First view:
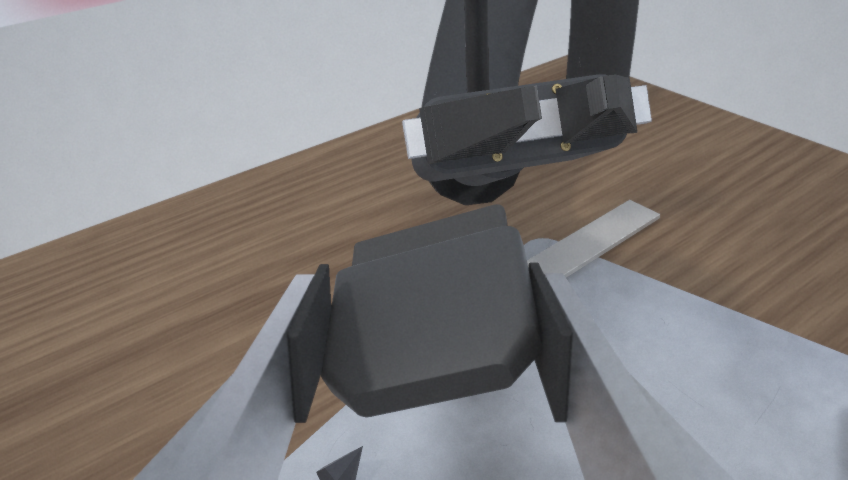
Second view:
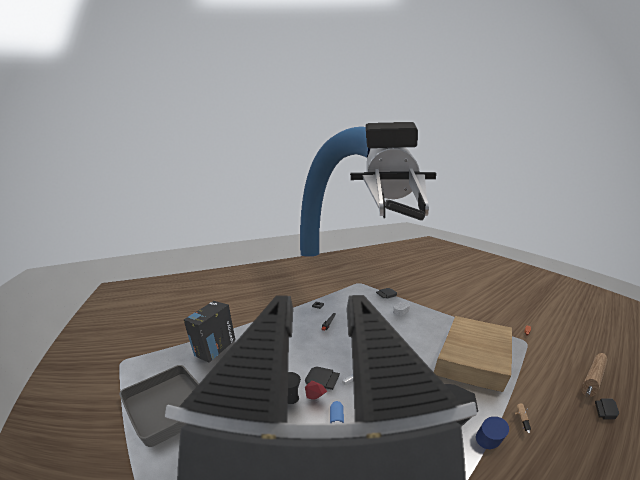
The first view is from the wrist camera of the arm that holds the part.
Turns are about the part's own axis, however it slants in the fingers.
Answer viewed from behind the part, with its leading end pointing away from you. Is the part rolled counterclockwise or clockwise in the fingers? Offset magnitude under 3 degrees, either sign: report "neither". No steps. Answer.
Counterclockwise

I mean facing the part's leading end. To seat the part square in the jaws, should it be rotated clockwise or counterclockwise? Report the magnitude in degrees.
Counterclockwise, 18.7 degrees

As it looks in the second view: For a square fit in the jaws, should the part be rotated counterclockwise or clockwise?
Counterclockwise

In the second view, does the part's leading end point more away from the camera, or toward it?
Toward
